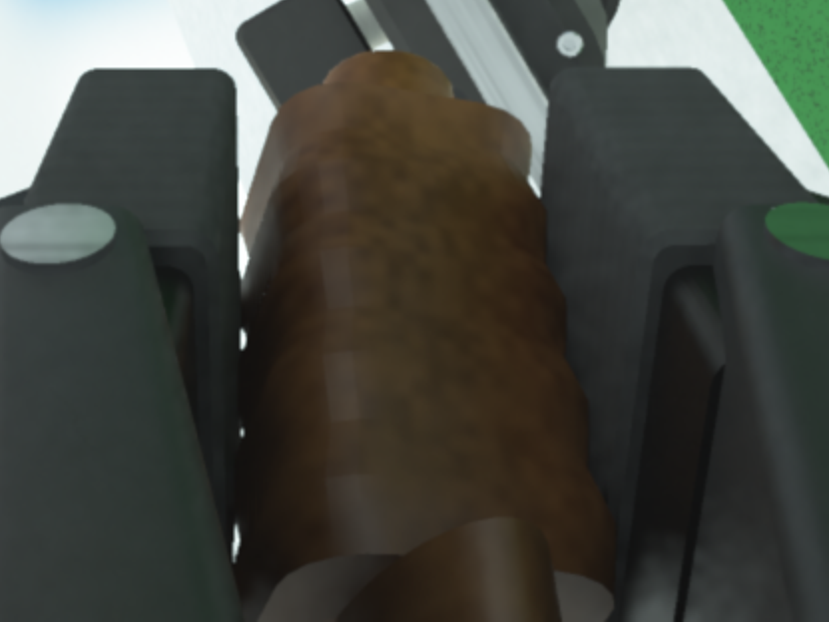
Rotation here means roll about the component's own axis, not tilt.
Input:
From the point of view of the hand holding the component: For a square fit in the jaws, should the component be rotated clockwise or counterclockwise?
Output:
counterclockwise

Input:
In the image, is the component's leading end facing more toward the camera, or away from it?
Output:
away

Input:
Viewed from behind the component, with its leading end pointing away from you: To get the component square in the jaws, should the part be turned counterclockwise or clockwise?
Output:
counterclockwise
